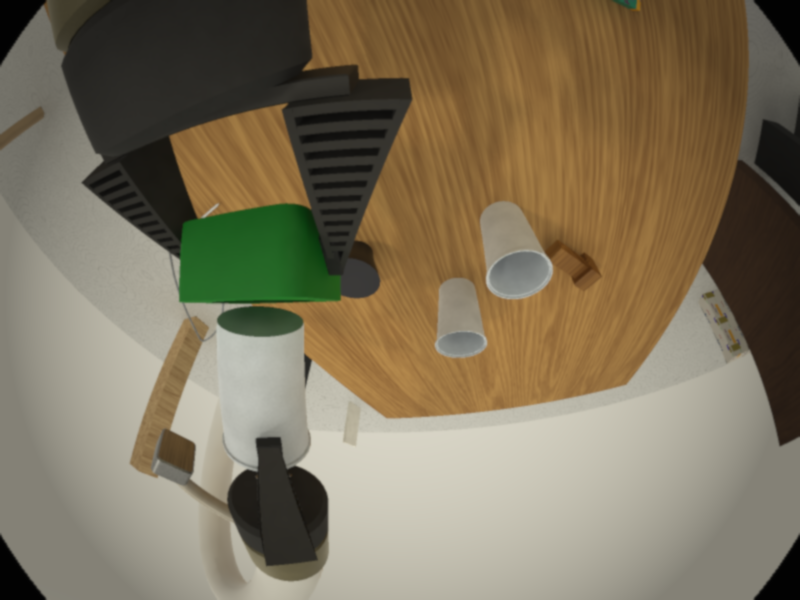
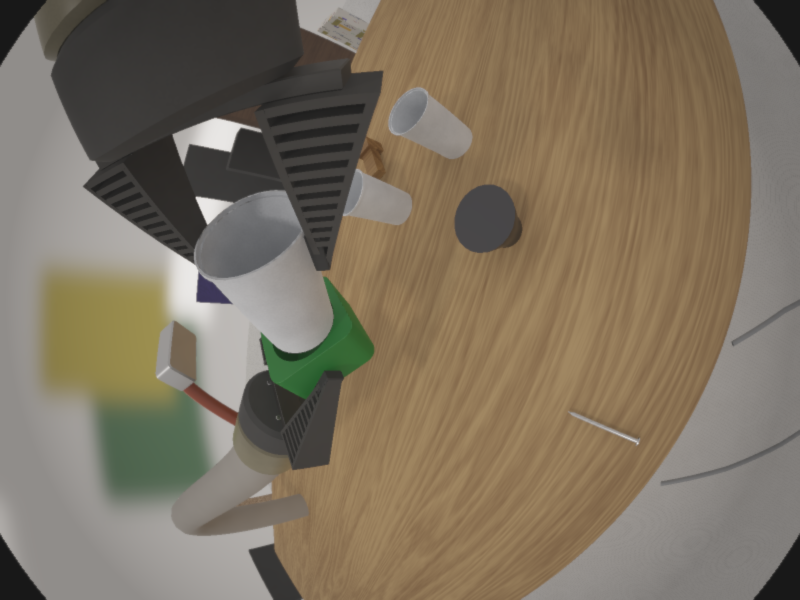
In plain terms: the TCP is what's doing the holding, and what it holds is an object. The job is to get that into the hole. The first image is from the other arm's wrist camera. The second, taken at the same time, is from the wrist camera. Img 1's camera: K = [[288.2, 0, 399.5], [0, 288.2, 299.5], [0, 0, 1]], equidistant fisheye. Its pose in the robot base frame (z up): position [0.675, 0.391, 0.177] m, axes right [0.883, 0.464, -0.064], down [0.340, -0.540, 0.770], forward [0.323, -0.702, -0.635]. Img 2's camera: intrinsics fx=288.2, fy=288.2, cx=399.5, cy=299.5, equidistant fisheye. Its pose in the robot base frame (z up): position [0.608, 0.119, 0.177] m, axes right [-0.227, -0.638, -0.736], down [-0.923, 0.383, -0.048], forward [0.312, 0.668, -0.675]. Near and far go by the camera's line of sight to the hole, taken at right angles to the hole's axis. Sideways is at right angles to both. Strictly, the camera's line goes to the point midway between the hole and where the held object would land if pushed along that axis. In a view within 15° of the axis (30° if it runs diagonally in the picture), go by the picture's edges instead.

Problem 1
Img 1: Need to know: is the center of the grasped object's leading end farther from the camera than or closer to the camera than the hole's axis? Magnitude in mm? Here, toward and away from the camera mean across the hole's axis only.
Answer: farther, 5 mm
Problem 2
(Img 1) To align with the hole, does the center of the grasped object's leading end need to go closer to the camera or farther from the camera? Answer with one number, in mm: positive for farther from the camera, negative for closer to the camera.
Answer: -5
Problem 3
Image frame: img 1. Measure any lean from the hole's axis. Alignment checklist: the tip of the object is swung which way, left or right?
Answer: right
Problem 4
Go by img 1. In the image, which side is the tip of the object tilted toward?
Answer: Right
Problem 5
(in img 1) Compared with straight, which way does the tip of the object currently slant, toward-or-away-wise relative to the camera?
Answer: Toward the camera
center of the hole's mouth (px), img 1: [263, 301]
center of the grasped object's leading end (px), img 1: [260, 319]
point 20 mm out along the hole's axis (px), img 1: [265, 346]
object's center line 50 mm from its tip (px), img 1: [263, 407]
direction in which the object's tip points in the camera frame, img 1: [0.16, -0.96, -0.23]
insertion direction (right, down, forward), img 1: [-0.03, -1.00, 0.02]
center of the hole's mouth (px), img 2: [301, 326]
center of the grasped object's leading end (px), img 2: [299, 320]
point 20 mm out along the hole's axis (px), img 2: [281, 308]
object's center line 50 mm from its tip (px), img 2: [267, 265]
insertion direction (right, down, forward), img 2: [0.33, 0.56, 0.76]
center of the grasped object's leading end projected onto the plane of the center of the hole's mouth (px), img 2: [306, 327]
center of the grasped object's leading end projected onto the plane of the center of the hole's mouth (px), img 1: [259, 302]
